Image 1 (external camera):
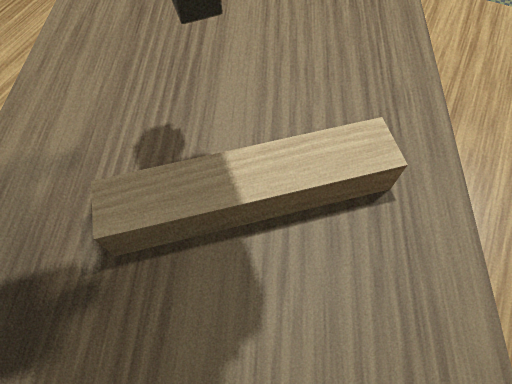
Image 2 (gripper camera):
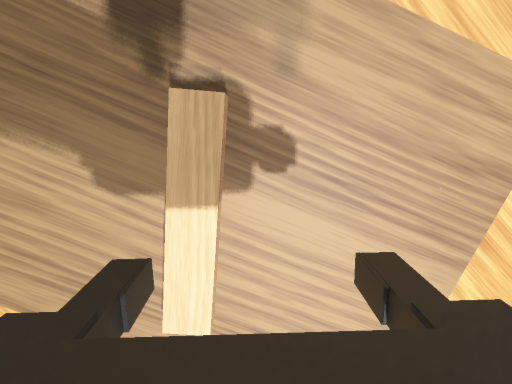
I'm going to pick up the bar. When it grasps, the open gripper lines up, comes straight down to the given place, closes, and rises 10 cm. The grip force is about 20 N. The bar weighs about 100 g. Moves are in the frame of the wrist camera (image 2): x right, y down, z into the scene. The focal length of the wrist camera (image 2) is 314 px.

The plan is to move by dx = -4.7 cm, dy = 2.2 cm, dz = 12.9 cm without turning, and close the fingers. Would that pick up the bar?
Yes.
